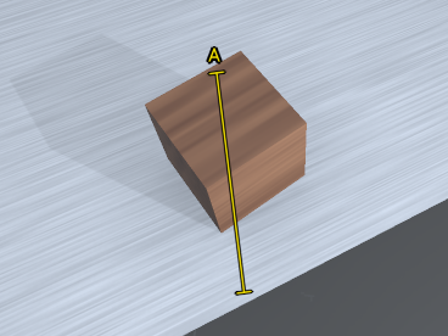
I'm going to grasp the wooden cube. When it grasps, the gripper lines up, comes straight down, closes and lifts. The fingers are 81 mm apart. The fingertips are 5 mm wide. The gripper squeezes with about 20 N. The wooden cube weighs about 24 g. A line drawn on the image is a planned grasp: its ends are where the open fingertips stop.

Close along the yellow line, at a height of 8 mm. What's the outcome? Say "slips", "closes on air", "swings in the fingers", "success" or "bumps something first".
success
